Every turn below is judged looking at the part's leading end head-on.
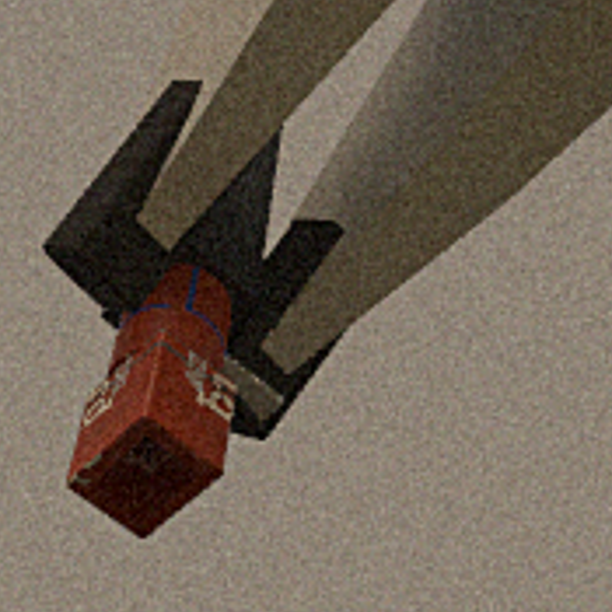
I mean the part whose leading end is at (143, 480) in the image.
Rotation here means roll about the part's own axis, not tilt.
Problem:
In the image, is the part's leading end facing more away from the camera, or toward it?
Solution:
Toward
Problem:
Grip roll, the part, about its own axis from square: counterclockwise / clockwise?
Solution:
Counterclockwise
